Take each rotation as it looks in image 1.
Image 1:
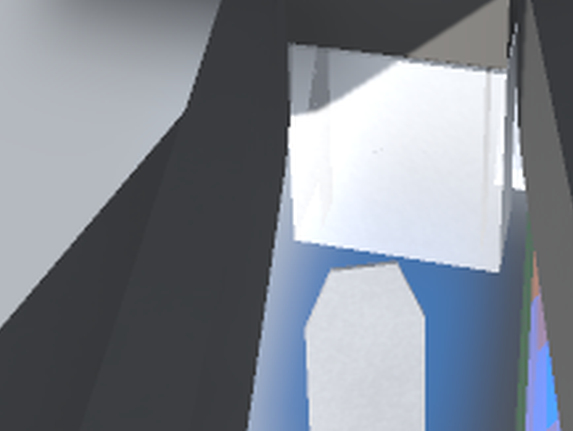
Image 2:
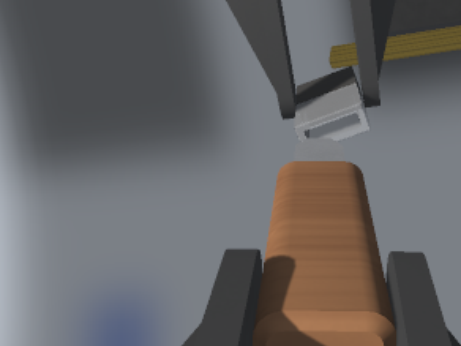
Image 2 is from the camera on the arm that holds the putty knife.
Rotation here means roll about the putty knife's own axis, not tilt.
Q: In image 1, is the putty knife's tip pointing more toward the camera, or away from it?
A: Toward
